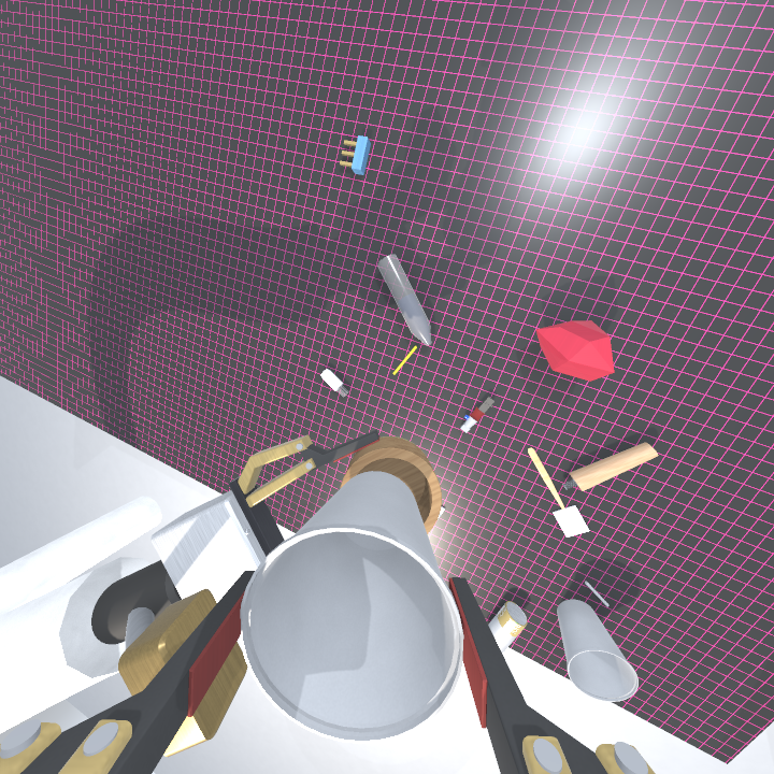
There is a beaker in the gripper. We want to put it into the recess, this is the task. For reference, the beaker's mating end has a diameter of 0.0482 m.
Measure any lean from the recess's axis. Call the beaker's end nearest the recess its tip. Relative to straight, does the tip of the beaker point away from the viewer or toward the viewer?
toward
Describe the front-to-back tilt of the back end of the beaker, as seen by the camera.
Leaning away from the camera
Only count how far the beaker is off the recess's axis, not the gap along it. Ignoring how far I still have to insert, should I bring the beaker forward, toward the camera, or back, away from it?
I should bring it forward.
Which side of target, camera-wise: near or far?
Far.
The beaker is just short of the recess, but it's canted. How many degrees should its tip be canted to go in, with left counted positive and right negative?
+5°
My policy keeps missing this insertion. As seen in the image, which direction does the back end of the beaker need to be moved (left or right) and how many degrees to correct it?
Right, 5 degrees
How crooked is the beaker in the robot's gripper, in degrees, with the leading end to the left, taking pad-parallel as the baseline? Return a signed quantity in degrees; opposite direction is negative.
-5
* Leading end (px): (376, 511)
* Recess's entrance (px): (390, 499)
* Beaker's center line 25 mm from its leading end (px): (370, 537)
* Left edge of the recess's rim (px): (348, 498)
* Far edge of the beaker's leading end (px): (375, 550)
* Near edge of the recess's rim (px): (391, 457)
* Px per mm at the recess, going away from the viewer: 1.6
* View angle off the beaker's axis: 29 degrees
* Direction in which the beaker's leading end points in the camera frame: [0.09, -0.06, 0.99]
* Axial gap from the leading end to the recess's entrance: 12 mm
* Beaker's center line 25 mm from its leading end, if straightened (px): (374, 536)
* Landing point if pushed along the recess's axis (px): (376, 502)
